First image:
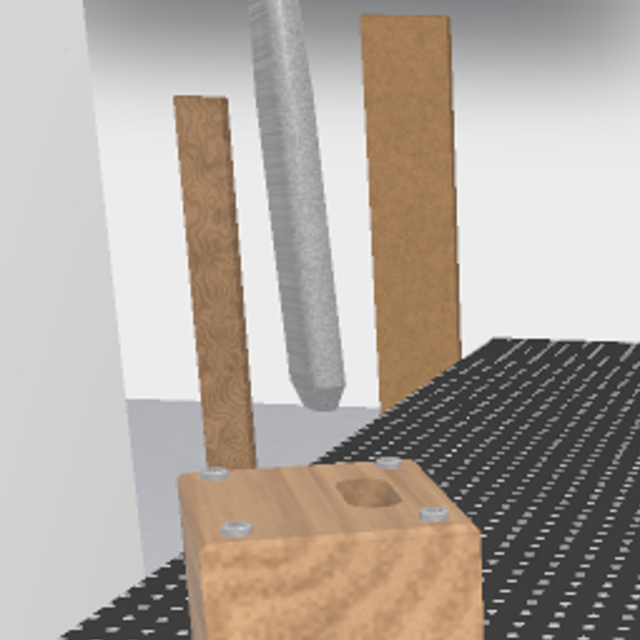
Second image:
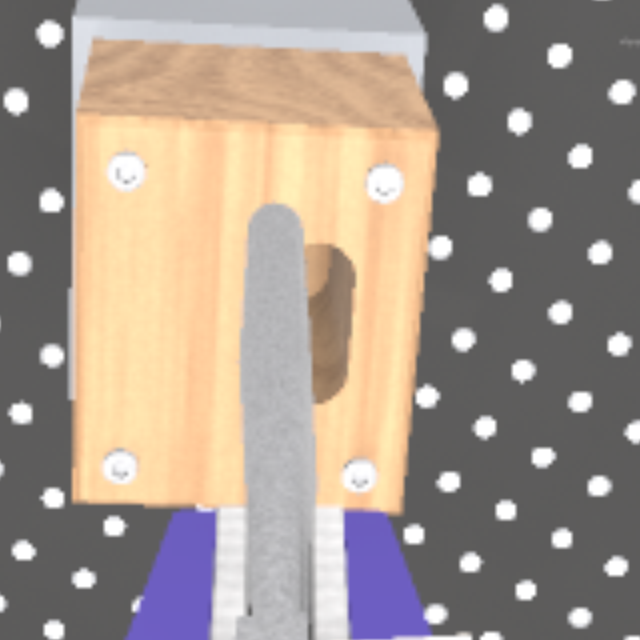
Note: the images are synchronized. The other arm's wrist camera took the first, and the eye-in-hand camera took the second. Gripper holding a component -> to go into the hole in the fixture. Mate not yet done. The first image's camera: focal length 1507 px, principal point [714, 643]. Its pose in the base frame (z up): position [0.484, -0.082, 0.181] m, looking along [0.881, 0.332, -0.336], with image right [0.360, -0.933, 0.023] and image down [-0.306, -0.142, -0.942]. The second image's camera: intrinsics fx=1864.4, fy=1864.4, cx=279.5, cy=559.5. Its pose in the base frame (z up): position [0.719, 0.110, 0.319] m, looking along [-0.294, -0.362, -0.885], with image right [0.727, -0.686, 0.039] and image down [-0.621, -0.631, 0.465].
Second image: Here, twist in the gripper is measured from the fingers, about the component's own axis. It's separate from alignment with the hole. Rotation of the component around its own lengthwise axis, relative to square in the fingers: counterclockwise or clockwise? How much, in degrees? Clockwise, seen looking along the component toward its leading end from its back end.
Counterclockwise, 4 deg
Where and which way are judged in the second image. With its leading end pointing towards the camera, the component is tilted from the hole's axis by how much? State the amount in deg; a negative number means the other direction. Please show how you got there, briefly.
If it were straight, the component would be seen about 19° from end-on
It's seen about 15° from end-on
Its back end leans 19 - 15 = 4° towards the camera, so its leading end points away from the camera
Final answer: -4
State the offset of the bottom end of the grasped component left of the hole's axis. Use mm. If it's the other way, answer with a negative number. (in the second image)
+3.0
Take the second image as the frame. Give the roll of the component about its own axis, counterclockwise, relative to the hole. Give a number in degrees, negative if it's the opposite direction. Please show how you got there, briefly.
Across its leading end, its midline runs from [262, 273] to [295, 271]
Matched to the hole, that would run from [262, 271] to [295, 273]
So it's rolled about 7° counterclockwise
Final answer: +7
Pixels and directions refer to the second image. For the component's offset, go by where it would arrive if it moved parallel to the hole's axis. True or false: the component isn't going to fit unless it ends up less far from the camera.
False
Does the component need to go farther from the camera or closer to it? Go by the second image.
Farther from the camera, by 10.7 mm.
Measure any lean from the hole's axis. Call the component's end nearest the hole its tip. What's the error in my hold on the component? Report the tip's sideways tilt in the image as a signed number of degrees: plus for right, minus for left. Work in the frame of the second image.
2°
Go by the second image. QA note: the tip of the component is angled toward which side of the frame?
Right
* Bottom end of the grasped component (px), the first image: [320, 407]
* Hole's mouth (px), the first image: [368, 492]
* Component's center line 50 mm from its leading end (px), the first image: [280, 66]
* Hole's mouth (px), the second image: [314, 325]
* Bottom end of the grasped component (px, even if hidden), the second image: [279, 272]
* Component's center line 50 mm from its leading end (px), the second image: [278, 440]
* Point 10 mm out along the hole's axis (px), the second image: [320, 358]
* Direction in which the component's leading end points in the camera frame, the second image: [0.00, -0.40, 0.91]
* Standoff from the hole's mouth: 11.6 mm
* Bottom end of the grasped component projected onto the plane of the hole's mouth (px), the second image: [274, 237]
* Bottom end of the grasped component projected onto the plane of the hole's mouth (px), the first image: [325, 480]
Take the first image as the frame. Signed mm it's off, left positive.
6.4 mm
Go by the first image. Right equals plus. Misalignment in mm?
-6.4 mm
